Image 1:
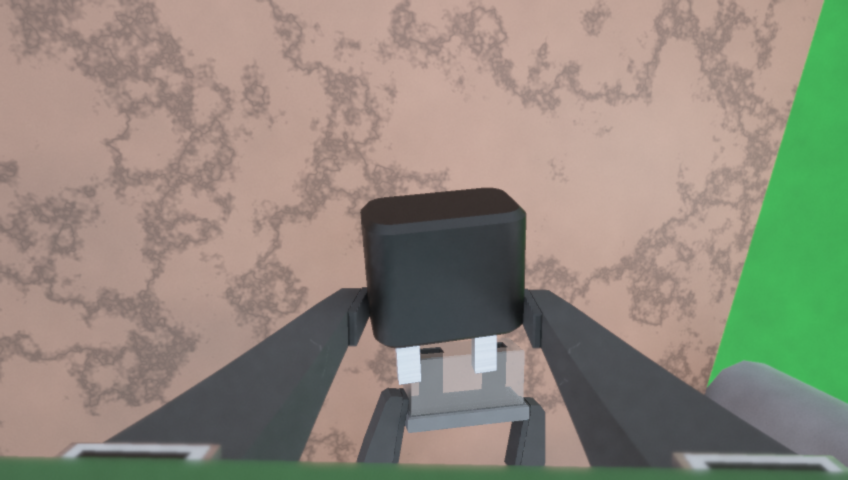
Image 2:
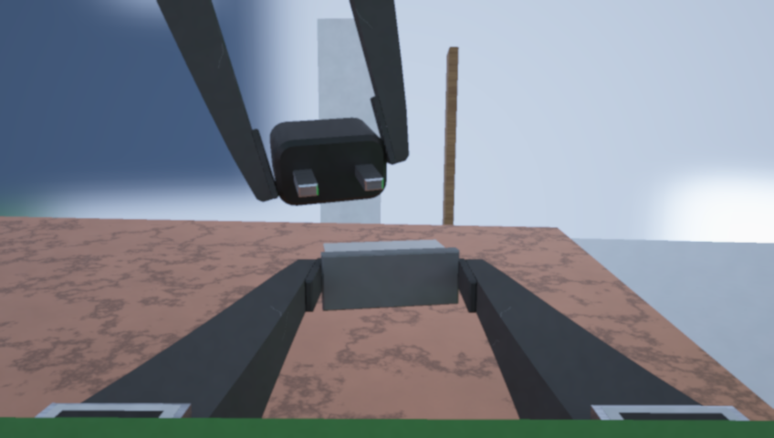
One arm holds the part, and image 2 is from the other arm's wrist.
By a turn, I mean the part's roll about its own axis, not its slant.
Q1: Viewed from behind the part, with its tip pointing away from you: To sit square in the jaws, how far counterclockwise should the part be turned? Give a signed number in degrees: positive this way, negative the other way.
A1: -12

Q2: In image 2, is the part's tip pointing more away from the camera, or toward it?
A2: toward

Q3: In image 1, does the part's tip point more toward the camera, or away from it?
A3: away

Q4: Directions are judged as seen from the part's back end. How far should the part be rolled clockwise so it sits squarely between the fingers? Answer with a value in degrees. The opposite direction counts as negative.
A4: 12

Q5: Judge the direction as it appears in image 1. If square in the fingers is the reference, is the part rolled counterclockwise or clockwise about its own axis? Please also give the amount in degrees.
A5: counterclockwise, 12°
